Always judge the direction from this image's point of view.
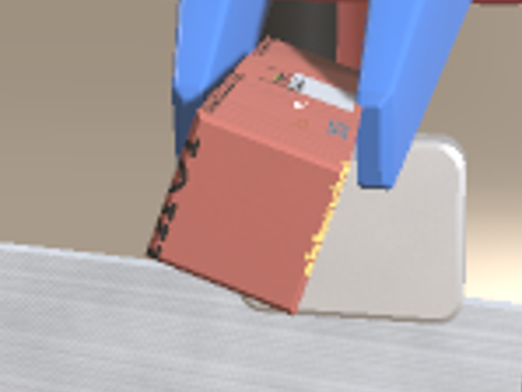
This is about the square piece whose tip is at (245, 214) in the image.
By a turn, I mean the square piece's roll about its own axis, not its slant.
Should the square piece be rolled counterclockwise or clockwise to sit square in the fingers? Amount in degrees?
counterclockwise, 19°
